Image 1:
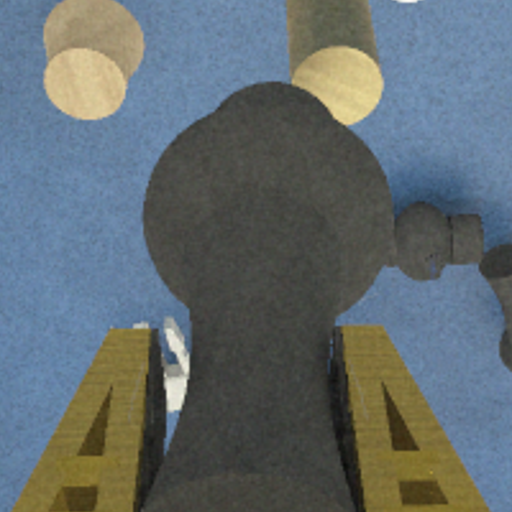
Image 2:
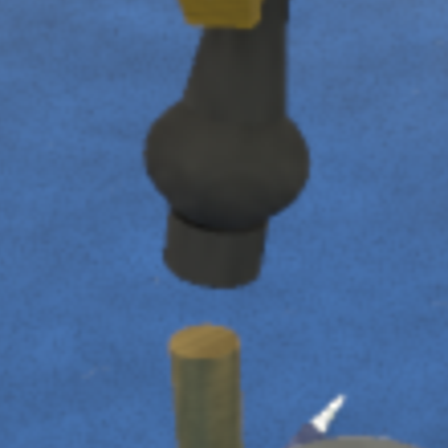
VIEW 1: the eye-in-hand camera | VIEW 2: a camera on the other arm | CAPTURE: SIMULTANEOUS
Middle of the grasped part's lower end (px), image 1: (272, 145)
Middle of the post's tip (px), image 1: (336, 88)
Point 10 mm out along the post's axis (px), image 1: (341, 127)
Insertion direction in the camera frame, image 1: [-0.01, -0.73, 0.68]
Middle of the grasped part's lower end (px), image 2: (211, 264)
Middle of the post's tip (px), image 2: (204, 341)
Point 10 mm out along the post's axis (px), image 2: (201, 294)
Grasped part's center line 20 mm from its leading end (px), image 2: (225, 166)
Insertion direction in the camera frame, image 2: [0.05, 0.80, 0.60]
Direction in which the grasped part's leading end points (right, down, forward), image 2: [-0.12, 0.78, 0.62]
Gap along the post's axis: 11.1 mm
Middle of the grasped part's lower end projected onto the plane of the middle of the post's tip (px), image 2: (214, 317)
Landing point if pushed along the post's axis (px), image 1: (271, 101)

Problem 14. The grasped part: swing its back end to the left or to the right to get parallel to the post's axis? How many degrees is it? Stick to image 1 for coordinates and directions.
1.7 degrees right

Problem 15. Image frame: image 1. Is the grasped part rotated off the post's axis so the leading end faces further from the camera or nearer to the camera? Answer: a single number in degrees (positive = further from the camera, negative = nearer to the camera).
+9.9

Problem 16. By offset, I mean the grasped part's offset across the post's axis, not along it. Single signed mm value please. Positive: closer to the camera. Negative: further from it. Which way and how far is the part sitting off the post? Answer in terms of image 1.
-1.2

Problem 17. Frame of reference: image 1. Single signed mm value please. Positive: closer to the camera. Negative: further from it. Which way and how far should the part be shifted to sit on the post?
1.2

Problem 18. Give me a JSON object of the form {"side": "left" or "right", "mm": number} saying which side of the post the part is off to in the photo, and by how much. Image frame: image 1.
{"side": "left", "mm": 9.6}
